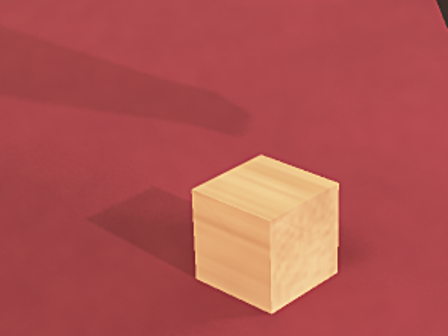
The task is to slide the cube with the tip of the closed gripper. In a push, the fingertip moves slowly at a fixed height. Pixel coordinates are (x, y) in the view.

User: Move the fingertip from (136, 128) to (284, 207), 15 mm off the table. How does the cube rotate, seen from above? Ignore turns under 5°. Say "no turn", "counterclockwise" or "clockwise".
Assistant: clockwise
